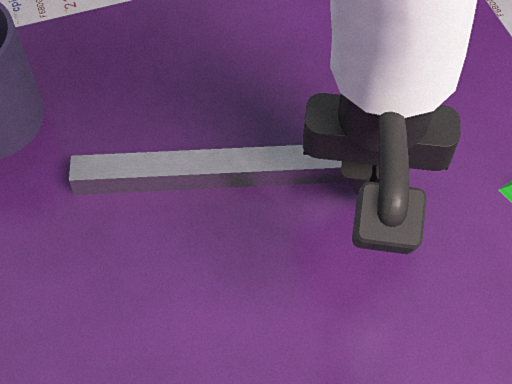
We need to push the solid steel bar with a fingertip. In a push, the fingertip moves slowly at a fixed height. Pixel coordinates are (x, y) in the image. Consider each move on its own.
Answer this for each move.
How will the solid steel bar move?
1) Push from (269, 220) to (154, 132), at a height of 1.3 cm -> It slides, and turns clockwise by about 20° (seen from above).
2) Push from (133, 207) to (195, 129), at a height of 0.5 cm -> It slides, and turns clockwise by about 30° (seen from above).
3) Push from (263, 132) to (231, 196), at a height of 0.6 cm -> It slides, and turns clockwise by about 15° (seen from above).
